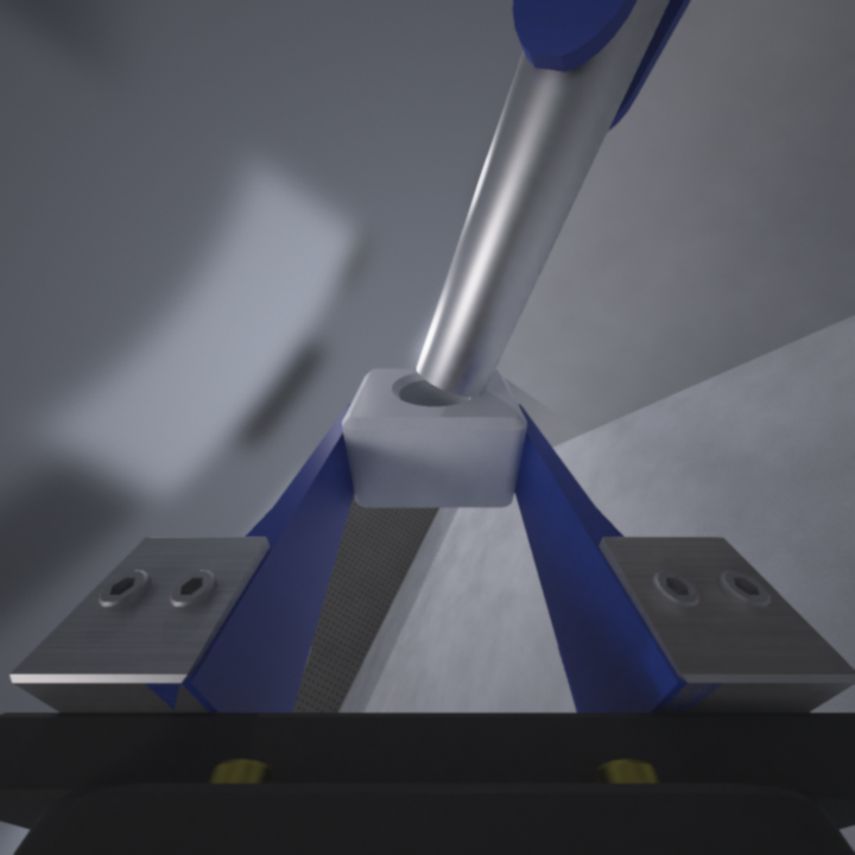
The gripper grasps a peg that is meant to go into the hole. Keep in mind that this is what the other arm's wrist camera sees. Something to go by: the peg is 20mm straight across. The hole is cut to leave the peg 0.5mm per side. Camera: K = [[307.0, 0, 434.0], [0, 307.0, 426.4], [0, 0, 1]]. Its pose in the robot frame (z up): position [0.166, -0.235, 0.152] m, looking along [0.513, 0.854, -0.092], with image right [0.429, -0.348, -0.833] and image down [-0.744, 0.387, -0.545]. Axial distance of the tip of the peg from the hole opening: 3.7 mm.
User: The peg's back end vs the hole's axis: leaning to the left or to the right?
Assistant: Right
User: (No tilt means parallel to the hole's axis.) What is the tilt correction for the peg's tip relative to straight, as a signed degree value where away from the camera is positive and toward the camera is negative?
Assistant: +2°
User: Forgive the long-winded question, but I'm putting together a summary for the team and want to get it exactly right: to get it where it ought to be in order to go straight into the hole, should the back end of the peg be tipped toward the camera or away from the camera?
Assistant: Toward
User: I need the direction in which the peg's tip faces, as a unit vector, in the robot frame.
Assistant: [-0.51, 0.84, -0.21]
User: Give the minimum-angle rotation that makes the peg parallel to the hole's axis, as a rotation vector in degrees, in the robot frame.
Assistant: [-16, -11, -5]
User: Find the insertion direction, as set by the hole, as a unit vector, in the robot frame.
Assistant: [-0.37, 0.78, -0.51]
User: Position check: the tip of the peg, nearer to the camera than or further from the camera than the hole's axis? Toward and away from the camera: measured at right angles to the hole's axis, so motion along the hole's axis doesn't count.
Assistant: Nearer
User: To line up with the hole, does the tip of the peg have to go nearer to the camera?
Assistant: No
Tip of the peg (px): (450, 378)
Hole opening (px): (434, 386)
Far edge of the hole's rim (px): (435, 373)
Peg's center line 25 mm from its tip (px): (488, 285)
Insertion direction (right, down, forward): [0.00, 0.85, 0.52]
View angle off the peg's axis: 71 degrees
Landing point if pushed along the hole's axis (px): (450, 390)
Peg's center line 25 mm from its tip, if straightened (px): (453, 279)
